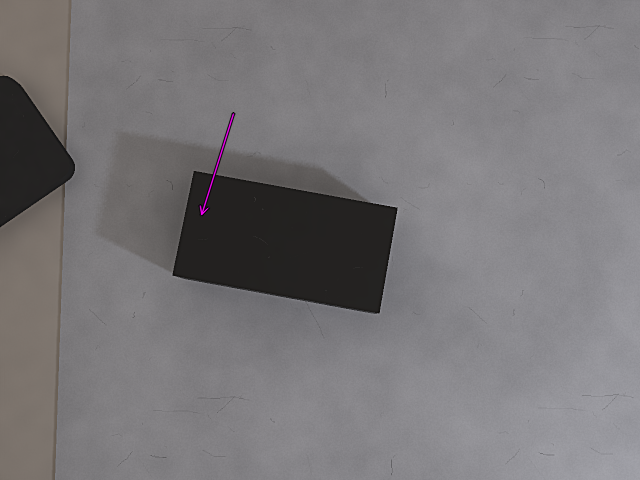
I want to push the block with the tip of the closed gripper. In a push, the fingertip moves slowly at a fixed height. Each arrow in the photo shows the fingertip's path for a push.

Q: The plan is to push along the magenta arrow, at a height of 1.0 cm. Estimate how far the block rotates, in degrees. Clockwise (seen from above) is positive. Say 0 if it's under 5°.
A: -22
